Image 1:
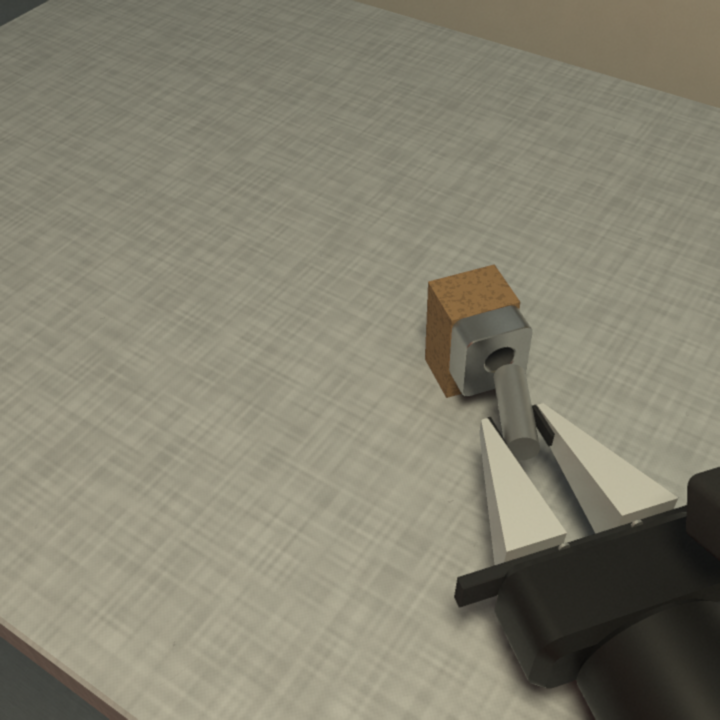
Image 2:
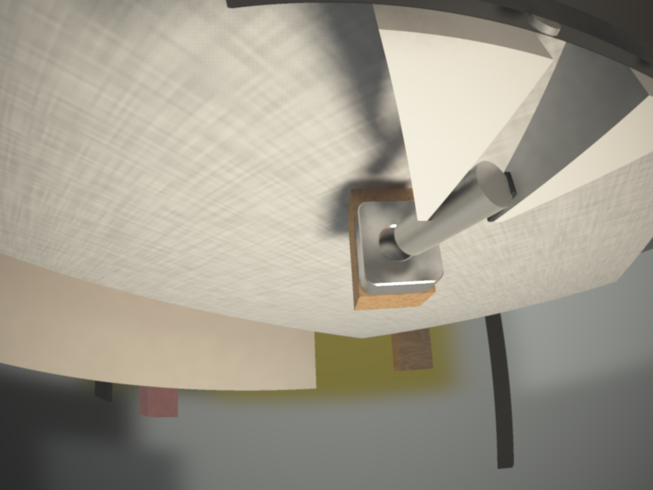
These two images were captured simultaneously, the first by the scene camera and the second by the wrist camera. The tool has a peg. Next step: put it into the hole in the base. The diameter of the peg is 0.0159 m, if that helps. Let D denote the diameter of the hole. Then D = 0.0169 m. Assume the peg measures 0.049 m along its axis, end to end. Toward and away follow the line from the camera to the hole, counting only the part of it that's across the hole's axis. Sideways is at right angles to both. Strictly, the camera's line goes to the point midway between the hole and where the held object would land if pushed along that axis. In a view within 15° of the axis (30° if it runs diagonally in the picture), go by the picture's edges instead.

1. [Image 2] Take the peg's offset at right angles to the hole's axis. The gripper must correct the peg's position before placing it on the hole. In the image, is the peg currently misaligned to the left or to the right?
To the right

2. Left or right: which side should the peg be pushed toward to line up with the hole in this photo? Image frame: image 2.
left

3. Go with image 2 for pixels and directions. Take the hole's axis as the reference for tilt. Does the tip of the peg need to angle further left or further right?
Further right

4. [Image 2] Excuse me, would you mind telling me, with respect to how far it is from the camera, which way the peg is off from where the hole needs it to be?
Too near the camera
